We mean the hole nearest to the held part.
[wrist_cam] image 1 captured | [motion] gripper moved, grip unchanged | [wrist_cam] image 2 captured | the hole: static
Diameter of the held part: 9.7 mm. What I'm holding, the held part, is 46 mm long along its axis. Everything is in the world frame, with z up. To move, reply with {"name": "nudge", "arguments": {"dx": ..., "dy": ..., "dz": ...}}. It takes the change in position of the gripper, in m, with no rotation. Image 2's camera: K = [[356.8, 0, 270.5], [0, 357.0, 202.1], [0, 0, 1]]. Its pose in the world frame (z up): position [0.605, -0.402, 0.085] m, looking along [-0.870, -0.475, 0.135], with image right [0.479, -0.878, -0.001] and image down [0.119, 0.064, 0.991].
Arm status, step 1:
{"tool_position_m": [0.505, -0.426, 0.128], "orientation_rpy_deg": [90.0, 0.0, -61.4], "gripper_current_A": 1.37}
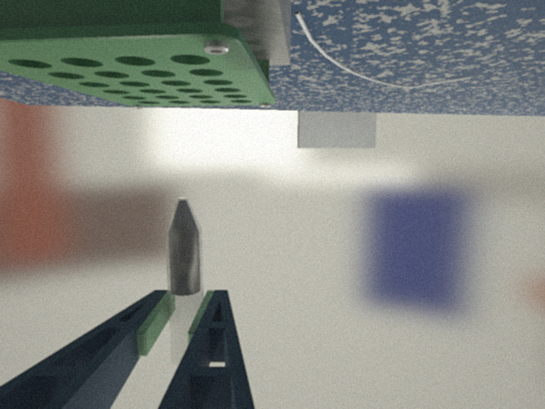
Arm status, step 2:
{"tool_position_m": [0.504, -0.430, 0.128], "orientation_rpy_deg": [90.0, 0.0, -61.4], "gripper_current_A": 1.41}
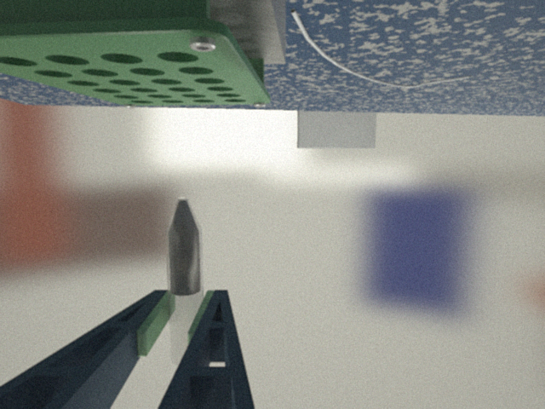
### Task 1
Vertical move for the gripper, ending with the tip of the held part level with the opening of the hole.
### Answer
{"name": "nudge", "arguments": {"dx": 0.000, "dy": 0.000, "dz": -0.036}}

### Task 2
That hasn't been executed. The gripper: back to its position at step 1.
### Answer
{"name": "nudge", "arguments": {"dx": 0.001, "dy": 0.004, "dz": 0.000}}
